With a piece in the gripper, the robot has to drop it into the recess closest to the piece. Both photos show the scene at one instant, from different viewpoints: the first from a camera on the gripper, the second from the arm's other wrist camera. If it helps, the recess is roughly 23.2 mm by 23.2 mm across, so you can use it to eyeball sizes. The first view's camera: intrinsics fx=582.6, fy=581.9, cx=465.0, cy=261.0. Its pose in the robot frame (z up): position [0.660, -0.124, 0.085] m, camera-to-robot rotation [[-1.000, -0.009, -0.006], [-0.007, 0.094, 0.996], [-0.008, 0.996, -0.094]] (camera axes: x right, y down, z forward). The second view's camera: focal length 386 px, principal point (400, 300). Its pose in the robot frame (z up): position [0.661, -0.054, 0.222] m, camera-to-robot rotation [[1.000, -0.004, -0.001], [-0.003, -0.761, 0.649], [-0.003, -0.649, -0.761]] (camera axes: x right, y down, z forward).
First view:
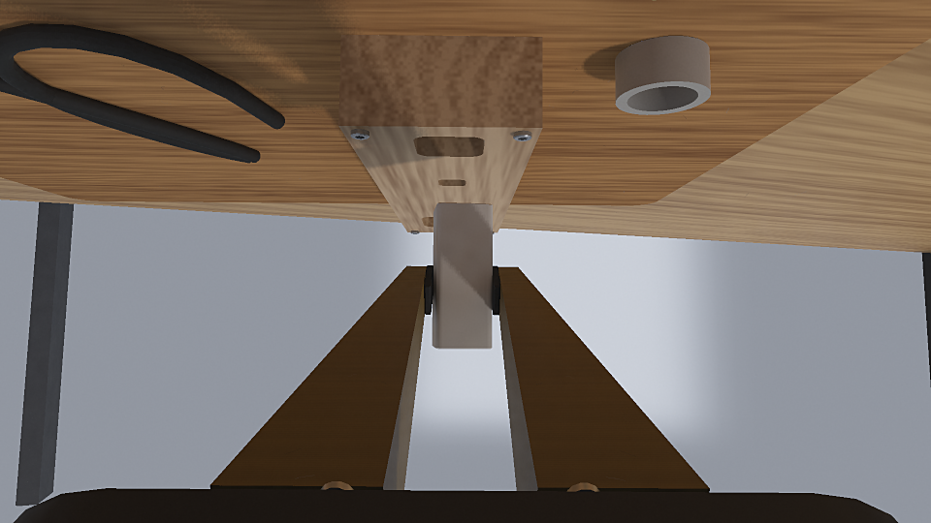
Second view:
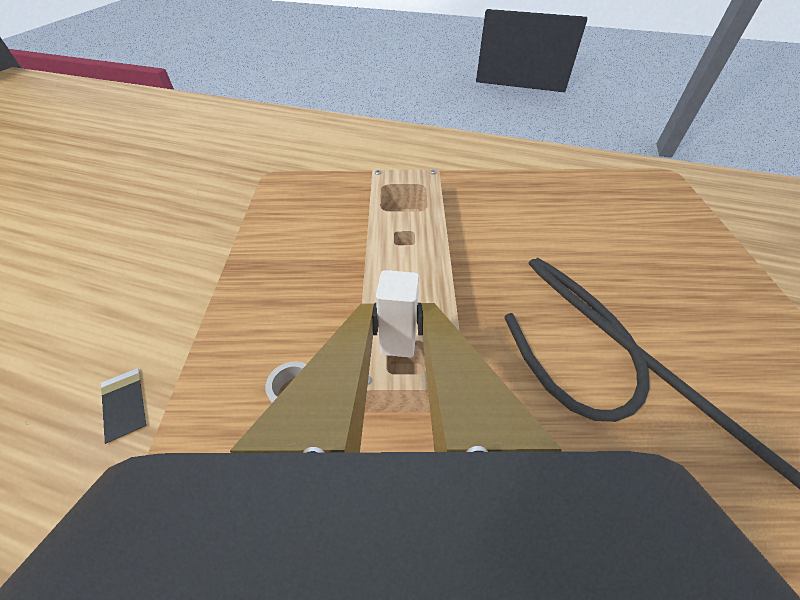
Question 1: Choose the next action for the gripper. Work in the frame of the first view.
Roll the piece 7° counterclockwise, as seen from its rear end. Shift the piece 0.44 cm left and 0.45 cm farther from the camera. Then push it straight in.
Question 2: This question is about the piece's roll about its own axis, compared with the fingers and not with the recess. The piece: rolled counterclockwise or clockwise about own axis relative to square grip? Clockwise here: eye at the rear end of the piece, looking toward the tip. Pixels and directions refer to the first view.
Clockwise
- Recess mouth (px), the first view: (449, 147)
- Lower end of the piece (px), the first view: (462, 207)
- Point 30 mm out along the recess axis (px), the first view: (448, 235)
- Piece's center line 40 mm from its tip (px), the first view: (461, 331)
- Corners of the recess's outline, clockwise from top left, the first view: (412, 136), (485, 137), (482, 156), (417, 156)
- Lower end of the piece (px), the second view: (398, 342)
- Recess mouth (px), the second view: (406, 356)
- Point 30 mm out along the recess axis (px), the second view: (406, 326)
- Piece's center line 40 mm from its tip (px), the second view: (398, 292)
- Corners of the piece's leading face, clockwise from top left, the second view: (384, 327), (416, 330), (413, 358), (379, 354)
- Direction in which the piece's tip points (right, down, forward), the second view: [0.00, 0.65, 0.76]
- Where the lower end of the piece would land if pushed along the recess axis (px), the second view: (398, 363)
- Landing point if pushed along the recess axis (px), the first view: (462, 143)
